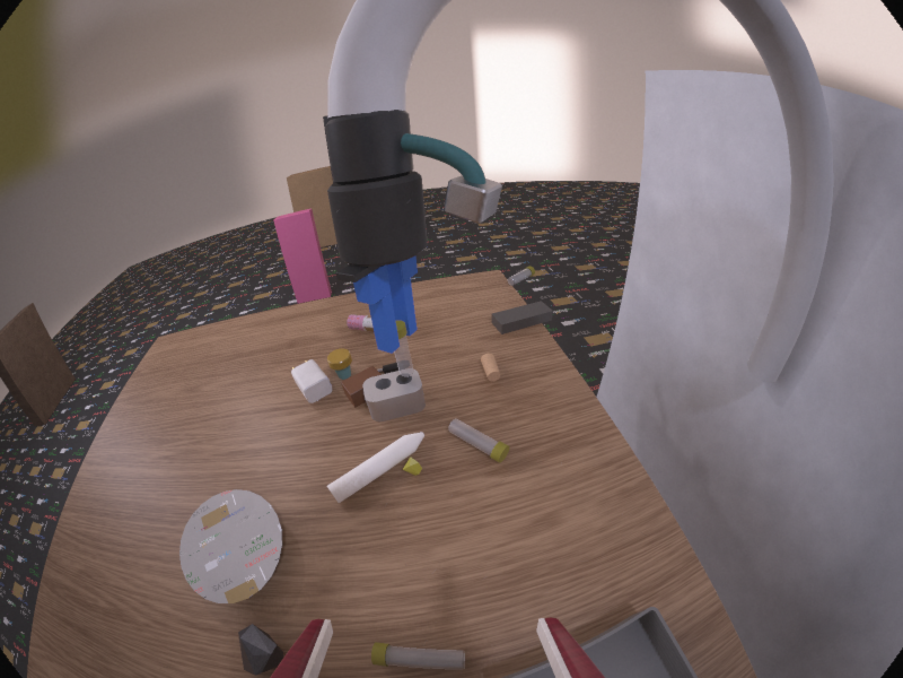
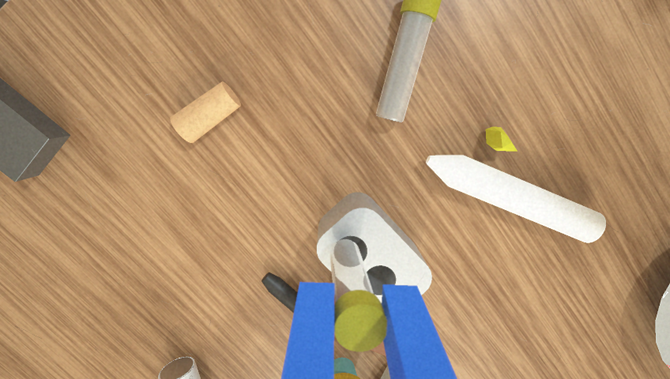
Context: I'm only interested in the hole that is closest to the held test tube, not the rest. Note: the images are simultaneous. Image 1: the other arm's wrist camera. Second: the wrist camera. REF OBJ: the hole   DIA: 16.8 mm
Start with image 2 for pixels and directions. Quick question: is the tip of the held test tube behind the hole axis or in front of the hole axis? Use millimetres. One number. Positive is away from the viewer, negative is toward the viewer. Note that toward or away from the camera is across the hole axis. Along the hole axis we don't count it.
-2.9

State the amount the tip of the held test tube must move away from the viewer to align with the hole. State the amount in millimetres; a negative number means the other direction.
+2.9

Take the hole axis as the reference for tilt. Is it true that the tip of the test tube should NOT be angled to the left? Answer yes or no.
yes
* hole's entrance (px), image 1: [404, 378]
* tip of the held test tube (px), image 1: [406, 372]
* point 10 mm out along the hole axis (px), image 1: [402, 371]
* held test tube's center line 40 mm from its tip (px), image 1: [399, 341]
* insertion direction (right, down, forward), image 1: [0.07, 0.81, 0.59]
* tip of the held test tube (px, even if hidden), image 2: [344, 252]
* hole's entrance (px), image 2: [350, 251]
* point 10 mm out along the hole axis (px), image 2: [351, 260]
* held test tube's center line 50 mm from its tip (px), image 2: [357, 313]
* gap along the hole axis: 6.6 mm
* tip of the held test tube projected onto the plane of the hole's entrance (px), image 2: [343, 247]
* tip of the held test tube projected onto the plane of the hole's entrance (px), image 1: [407, 377]

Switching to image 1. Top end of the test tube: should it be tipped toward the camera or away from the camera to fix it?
away

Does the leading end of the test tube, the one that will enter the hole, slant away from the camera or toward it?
away

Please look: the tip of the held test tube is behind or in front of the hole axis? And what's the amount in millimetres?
behind, 1.1 mm

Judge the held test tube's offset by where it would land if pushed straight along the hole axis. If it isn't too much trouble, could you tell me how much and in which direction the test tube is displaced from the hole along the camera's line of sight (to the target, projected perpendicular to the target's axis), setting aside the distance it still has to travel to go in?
1.1 mm away from the camera
